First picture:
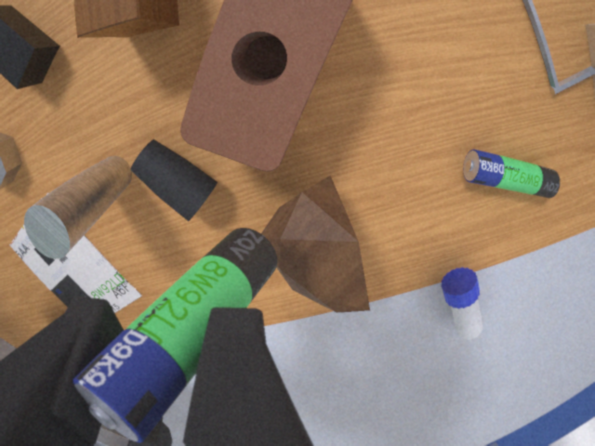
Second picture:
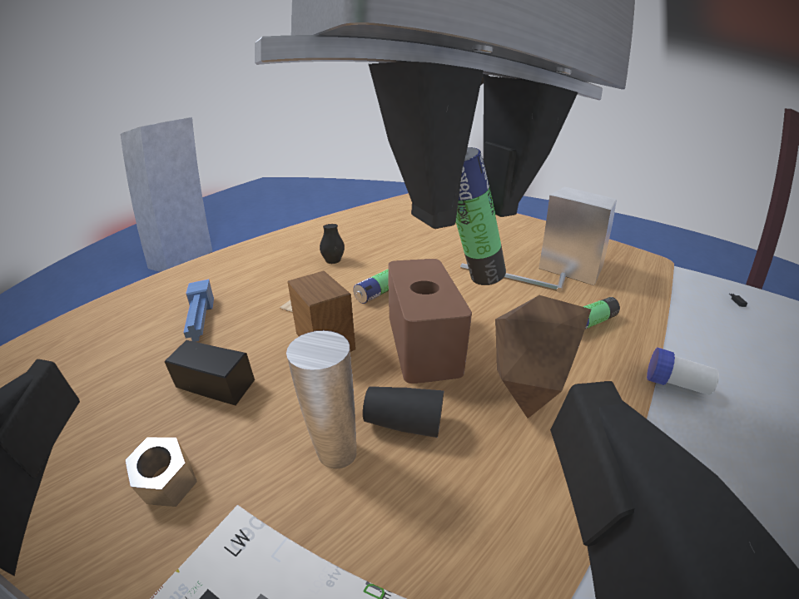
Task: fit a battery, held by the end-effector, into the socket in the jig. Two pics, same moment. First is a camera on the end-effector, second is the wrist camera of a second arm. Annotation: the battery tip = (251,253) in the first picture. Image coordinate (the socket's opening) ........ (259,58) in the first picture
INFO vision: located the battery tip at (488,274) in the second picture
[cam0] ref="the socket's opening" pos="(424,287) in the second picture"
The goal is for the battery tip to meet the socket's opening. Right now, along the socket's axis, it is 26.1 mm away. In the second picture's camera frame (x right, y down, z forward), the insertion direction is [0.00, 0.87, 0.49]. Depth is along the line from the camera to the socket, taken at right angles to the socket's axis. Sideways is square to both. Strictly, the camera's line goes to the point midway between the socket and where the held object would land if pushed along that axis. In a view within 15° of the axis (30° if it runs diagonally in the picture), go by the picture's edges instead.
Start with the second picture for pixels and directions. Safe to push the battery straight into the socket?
Not yet. Swing the battery's back end 16° right and 14° to the far side, pivoting on its tip. Shift the battery 27.9 mm left and 34.5 mm to the far side. Then guide it straight in.
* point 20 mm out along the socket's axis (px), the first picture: (248,59)
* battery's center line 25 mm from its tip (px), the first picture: (191,318)
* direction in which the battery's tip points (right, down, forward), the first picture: [0.36, -0.44, 0.82]
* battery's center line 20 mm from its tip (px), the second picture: (478,231)
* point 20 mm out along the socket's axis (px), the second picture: (425,251)
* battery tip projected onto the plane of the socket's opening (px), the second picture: (481,329)
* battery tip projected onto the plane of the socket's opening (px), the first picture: (261,206)
